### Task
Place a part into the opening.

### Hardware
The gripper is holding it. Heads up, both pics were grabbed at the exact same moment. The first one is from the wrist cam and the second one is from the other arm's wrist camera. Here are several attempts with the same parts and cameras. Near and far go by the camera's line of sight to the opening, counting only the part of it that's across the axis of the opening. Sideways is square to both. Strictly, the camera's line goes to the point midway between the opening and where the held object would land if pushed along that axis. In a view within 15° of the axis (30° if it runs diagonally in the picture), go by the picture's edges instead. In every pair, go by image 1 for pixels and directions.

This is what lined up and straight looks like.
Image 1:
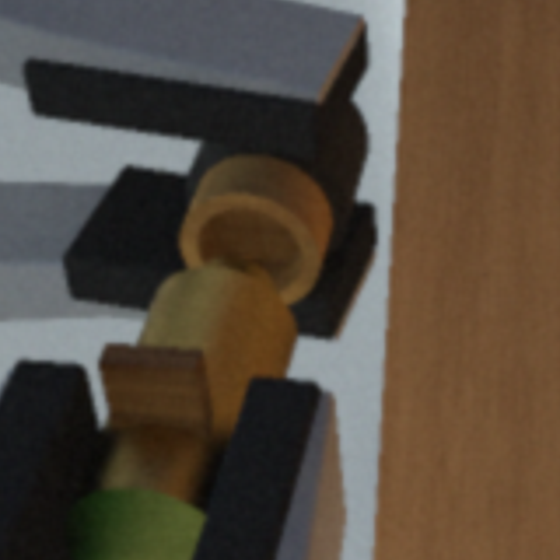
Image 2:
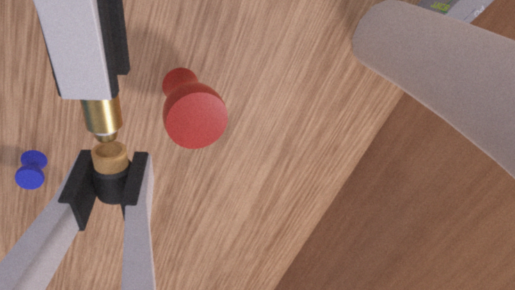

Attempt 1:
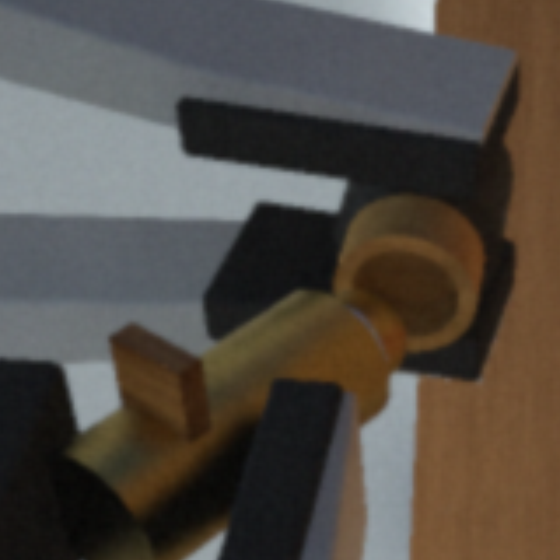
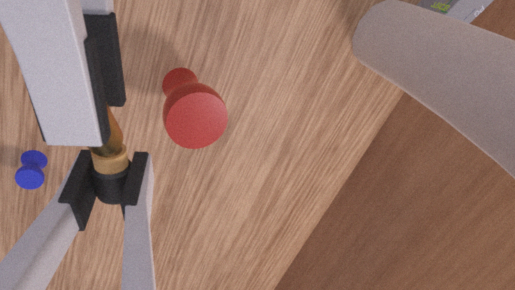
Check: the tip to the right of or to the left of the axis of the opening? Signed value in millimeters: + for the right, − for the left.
-2.0
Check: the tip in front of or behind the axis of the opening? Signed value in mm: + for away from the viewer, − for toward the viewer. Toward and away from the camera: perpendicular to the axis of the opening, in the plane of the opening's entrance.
+1.8
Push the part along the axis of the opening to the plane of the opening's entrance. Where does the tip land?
(382, 303)
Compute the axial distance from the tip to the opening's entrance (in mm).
3.6 mm
